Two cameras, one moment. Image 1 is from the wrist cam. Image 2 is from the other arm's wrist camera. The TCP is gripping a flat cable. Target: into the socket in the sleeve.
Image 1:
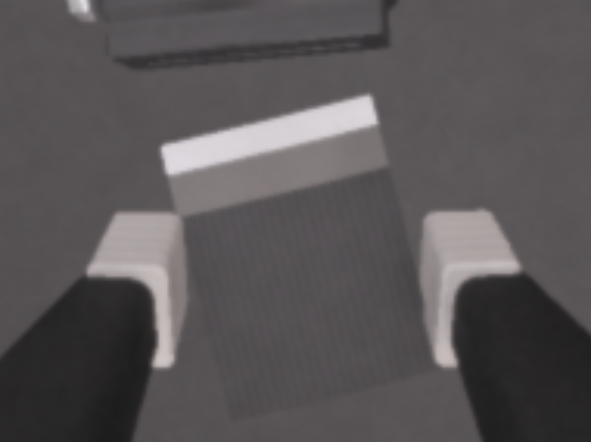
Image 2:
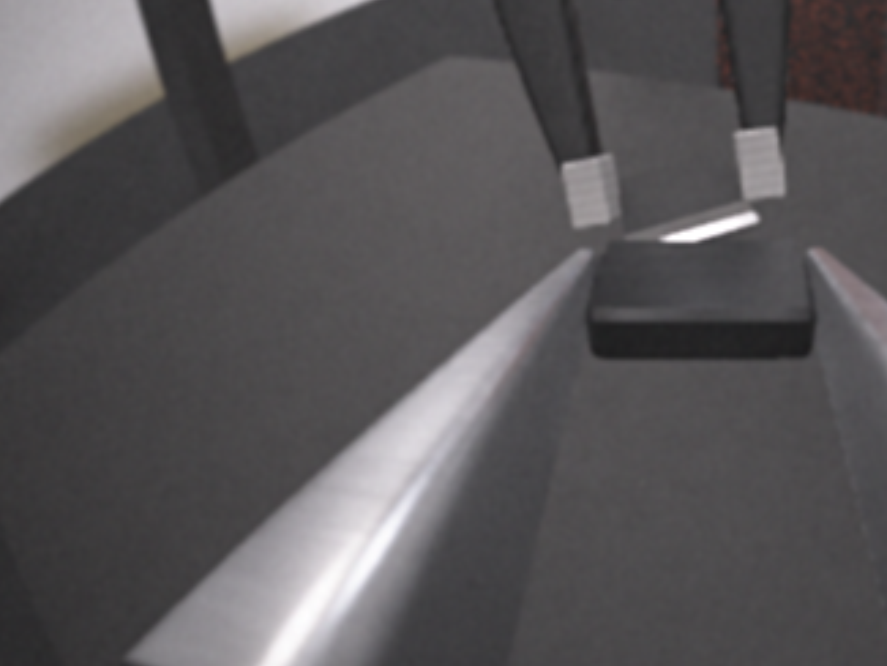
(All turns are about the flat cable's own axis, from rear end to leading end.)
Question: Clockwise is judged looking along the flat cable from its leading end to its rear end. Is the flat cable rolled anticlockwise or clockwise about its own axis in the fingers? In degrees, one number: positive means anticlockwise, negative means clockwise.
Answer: 0
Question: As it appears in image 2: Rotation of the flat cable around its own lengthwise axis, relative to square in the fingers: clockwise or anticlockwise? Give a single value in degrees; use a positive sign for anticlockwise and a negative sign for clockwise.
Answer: 0
